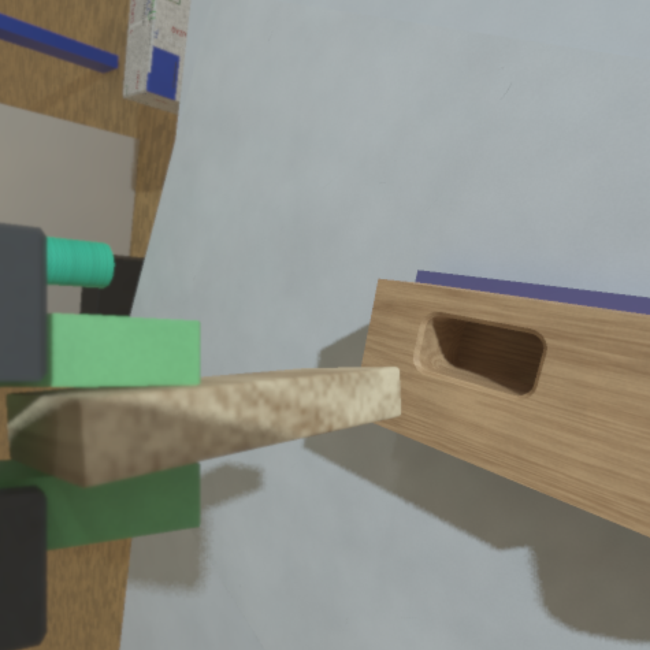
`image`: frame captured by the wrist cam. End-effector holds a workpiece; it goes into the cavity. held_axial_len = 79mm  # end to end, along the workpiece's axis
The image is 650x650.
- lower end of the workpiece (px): (346, 390)
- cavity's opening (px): (473, 353)
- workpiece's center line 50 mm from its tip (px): (190, 412)
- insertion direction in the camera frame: [0.80, -0.05, 0.60]
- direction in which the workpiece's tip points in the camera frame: [0.76, -0.06, 0.65]
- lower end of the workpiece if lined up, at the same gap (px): (358, 360)
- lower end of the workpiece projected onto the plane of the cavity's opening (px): (460, 377)

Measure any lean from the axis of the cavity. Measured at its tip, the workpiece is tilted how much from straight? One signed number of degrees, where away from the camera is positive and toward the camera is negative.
+4°

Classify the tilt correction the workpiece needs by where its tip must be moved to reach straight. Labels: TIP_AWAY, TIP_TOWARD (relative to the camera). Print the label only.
TIP_TOWARD

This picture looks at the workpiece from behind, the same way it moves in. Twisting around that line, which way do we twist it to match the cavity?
Clockwise.

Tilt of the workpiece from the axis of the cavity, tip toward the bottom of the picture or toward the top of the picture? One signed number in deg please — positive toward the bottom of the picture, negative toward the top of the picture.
-1

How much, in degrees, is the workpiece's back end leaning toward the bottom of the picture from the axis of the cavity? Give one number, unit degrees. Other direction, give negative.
1

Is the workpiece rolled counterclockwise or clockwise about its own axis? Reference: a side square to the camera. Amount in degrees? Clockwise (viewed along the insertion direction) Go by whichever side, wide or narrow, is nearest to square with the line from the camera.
clockwise, 8 deg

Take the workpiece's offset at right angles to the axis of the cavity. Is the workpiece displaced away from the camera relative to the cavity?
Yes
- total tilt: 4 deg
